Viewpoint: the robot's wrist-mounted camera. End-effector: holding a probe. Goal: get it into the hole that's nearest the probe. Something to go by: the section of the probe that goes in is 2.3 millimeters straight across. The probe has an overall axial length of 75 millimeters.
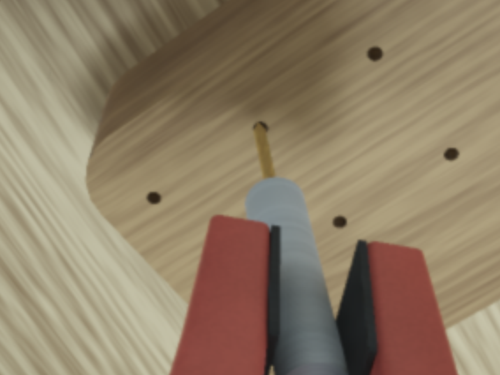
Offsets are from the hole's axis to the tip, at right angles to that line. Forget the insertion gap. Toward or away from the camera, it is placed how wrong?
Too much toward the camera
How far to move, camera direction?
2.1 mm away from the camera.
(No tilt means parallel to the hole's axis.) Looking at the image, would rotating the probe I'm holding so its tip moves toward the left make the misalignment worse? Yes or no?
Yes
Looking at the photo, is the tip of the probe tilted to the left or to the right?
To the left.
